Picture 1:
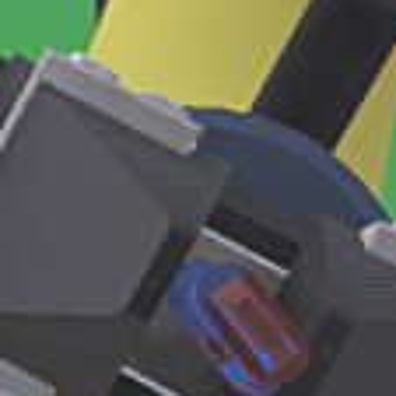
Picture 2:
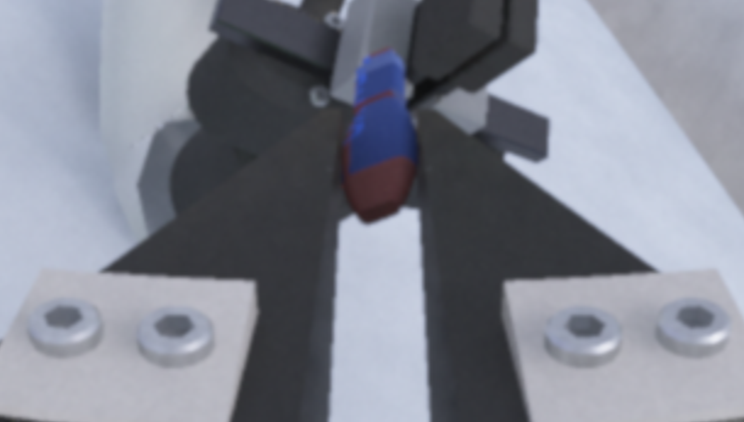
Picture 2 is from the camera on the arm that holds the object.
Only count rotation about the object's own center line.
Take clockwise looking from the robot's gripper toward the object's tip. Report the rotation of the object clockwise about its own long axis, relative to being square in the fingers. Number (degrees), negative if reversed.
-24
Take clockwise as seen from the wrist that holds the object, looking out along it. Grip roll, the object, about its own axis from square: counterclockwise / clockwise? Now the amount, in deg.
counterclockwise, 24°
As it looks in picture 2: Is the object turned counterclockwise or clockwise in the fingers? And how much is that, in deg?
counterclockwise, 24°
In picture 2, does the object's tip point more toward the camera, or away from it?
away
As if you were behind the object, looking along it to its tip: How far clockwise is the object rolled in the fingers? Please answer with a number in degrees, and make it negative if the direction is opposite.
-24
